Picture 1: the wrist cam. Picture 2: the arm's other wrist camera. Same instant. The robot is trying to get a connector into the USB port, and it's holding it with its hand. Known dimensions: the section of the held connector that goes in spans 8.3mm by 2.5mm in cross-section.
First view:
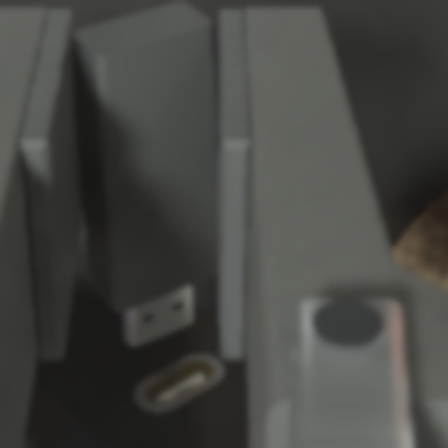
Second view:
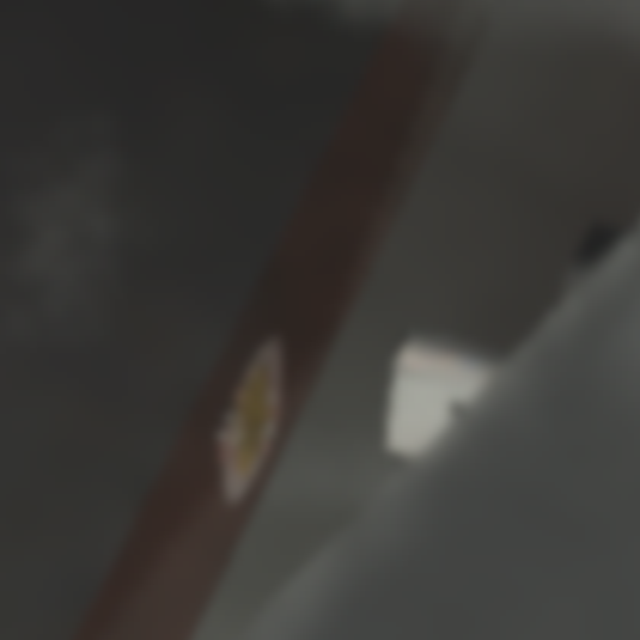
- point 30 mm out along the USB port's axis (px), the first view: (177, 153)
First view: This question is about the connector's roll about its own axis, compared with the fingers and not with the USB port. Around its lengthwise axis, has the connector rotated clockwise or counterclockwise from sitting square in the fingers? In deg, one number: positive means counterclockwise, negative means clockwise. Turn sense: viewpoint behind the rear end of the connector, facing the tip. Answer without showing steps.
31
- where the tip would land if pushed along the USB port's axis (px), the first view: (160, 365)
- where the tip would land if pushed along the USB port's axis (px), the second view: (286, 351)
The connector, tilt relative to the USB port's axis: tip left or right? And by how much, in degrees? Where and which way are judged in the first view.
right, 2°
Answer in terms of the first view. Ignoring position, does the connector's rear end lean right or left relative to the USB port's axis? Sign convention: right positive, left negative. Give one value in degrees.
-2
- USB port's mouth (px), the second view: (252, 421)
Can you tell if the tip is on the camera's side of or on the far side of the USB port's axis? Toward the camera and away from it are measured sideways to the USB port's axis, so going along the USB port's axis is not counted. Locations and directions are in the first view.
far side
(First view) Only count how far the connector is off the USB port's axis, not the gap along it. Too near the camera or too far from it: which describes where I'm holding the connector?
Too far from it.
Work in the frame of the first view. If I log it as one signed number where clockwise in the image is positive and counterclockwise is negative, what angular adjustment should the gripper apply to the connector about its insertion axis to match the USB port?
-9°
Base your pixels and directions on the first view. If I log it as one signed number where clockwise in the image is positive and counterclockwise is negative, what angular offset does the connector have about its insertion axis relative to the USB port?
9°
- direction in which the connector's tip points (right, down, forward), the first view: [0.03, 0.87, 0.50]
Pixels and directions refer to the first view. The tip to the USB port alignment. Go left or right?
right
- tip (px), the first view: (159, 329)
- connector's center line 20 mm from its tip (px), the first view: (150, 177)
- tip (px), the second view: (397, 387)
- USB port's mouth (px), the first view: (179, 382)
